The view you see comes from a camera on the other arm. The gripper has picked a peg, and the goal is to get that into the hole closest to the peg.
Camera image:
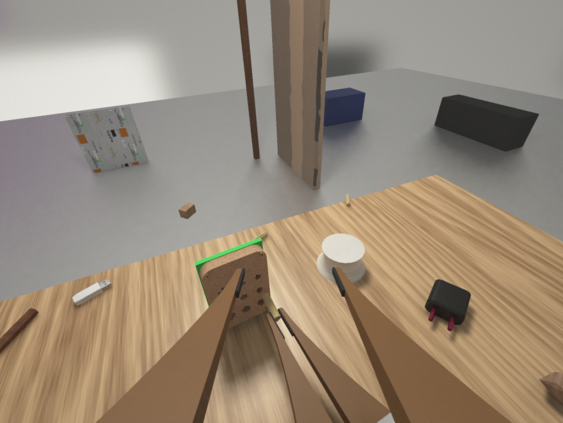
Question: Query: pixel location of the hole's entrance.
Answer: (259, 290)

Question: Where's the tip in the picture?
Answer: (265, 295)

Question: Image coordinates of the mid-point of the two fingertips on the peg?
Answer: (273, 311)

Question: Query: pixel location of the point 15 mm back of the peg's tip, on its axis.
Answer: (271, 307)

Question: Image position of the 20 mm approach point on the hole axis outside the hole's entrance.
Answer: (267, 303)

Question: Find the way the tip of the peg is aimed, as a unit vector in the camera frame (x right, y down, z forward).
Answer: [-0.44, -0.56, 0.70]

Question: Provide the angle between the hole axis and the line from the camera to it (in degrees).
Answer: 54

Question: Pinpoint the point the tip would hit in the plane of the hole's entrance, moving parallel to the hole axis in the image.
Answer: (261, 289)

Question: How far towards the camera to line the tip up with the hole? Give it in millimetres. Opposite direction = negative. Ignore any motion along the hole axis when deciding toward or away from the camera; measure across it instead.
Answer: 1.3

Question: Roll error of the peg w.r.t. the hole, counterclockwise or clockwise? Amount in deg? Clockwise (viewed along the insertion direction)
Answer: Can't tell exactly from this view: somewhere between 33° clockwise and 13° counterclockwise. I'd look again from closer, or from another side.

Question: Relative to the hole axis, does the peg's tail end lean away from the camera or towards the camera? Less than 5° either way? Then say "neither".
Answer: neither

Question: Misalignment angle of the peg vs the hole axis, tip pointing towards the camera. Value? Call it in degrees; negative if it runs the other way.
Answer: 2

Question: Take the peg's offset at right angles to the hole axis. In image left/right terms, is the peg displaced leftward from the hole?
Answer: No

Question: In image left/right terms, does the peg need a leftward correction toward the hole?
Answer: Yes
